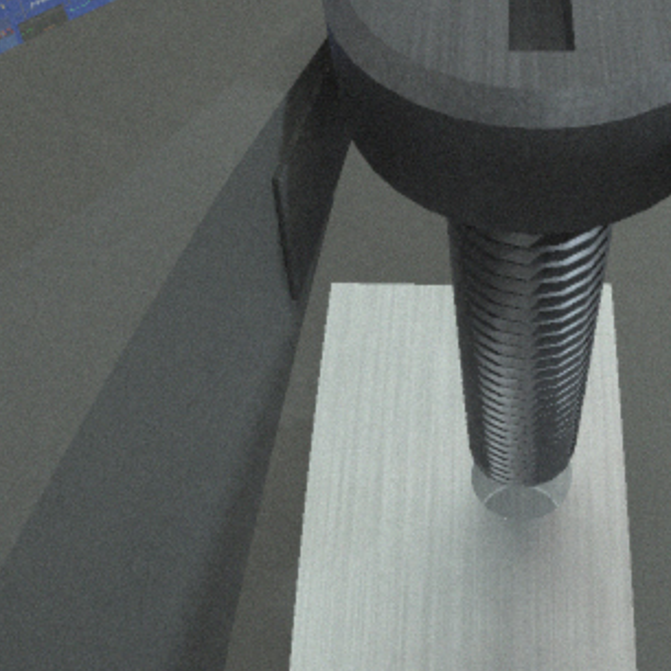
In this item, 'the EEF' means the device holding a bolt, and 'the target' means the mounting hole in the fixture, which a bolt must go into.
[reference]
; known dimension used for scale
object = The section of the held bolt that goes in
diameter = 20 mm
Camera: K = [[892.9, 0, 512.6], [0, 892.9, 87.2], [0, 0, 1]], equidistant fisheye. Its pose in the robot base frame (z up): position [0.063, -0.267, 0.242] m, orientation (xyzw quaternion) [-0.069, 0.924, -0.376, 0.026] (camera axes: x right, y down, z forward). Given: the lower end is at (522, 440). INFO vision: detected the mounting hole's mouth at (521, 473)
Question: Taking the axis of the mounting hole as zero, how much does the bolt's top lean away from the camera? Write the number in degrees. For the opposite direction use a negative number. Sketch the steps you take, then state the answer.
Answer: Lower end at (522, 440)
50 mm back along its center line: (527, 304)
If it were straight, that would be at (527, 304)
The difference has a component of 0.0 px farther from the camera
At about 6.3 px/mm, that's 0.0 / 6.3 = 0.0 mm
Its top leans asin(0.0 / 50) = 0° that way
Answer: 0
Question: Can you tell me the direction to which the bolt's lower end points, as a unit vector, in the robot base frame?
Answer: [0.00, 0.00, -1.00]
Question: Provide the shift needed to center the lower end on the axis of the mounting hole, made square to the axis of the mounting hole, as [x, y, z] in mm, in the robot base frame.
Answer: [0.0, 0.0, 0.0]
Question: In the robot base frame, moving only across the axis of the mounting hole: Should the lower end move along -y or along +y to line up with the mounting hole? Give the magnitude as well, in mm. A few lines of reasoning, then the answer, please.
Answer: Move right ≈ 0.0 mm, along [-0.99, -0.11, 0.00]
Move farther from the camera ≈ 0.0 mm, along [0.11, -0.99, 0.00]
y: 0.0 × -0.11 + 0.0 × -0.99 = 0.0 mm
Answer: 0.0 mm
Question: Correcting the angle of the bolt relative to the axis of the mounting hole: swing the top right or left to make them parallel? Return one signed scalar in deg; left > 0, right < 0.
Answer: 0
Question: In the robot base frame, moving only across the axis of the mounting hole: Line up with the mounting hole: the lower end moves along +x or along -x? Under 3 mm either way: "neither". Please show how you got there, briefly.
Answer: Move right ≈ 0.0 mm, along [-0.99, -0.11, 0.00]
Move farther from the camera ≈ 0.0 mm, along [0.11, -0.99, 0.00]
x: 0.0 × -0.99 + 0.0 × 0.11 = 0.0 mm
Answer: neither
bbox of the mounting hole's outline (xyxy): [471, 428, 572, 520]
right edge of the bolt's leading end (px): (572, 441)
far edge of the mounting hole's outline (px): (523, 427)
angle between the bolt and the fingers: 72°
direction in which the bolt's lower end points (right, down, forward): [0.00, 0.70, 0.72]
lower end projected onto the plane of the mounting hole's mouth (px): (521, 473)
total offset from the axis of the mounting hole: 0.0 mm
